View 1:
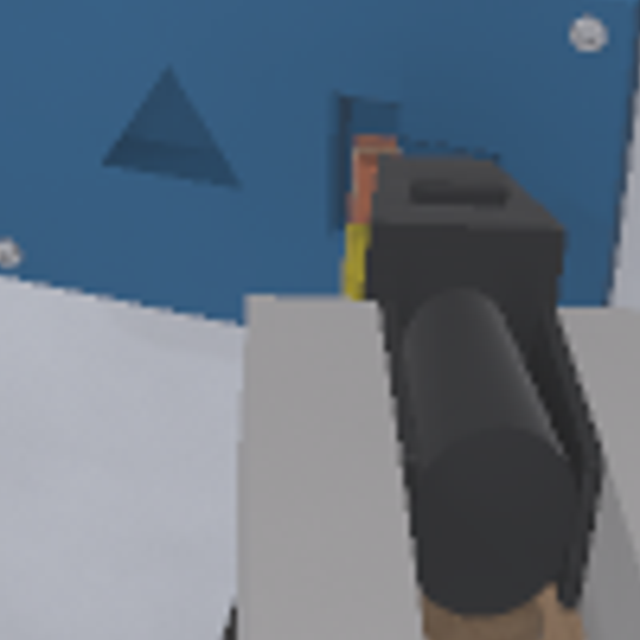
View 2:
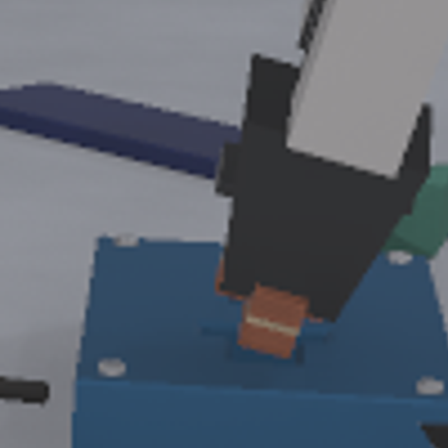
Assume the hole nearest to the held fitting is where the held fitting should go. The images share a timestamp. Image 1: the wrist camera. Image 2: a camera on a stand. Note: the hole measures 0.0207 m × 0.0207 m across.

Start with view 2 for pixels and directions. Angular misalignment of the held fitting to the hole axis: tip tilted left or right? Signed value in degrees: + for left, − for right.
12.9
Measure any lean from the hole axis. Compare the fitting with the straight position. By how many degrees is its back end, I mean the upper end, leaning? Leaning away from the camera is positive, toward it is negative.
-17.7°
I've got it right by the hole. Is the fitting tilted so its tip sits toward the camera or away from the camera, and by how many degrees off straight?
Tip away from the camera, 17.7°
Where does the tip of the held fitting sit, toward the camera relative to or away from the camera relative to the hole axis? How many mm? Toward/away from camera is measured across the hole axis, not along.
toward, 2.2 mm
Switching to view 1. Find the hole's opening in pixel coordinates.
(413, 181)
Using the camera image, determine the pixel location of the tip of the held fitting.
(422, 204)
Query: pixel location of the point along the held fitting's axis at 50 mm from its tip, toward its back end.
(465, 401)
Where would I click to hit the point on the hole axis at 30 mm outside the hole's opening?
(351, 326)
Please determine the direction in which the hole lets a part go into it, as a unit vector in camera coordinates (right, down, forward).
[0.42, -0.50, 0.76]
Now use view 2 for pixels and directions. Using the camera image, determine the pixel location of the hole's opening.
(264, 343)
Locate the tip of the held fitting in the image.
(266, 321)
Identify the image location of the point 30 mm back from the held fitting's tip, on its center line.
(322, 162)
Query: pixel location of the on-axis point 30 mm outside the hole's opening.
(278, 158)
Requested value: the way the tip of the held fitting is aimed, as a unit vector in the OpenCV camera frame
[-0.26, 0.70, 0.67]
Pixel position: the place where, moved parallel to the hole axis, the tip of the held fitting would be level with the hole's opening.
(264, 347)
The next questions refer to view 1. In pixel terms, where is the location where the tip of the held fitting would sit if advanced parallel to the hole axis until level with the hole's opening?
(430, 185)
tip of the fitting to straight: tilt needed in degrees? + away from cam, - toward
-17.2°
